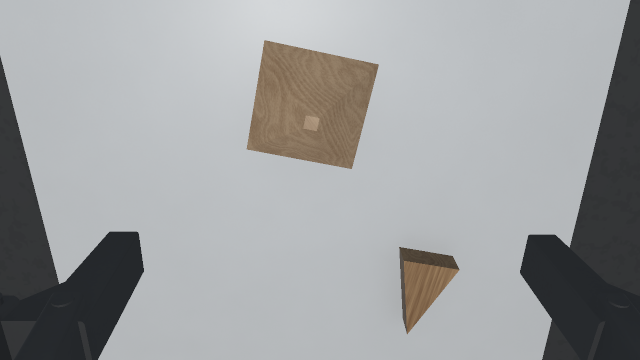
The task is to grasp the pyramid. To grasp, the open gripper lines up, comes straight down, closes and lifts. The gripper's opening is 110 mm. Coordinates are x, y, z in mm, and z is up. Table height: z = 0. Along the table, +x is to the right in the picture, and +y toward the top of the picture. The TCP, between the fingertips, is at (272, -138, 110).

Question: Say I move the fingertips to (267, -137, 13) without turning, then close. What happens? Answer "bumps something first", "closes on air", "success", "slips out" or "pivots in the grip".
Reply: slips out

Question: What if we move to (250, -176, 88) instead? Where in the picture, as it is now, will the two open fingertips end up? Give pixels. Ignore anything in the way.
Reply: (111, 311) and (419, 312)
